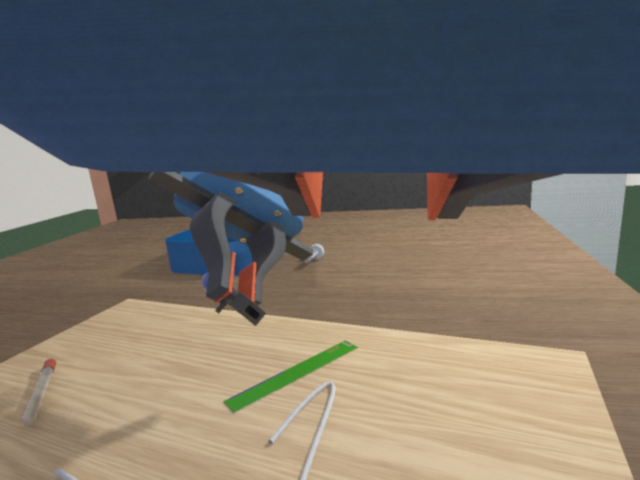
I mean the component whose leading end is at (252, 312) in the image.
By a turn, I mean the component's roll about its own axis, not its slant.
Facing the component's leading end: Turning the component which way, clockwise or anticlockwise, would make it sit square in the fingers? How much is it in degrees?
Anticlockwise, 15.7 degrees
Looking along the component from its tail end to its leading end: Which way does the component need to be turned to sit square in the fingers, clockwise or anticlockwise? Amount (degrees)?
Clockwise, 15.7 degrees
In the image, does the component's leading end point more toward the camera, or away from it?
Toward
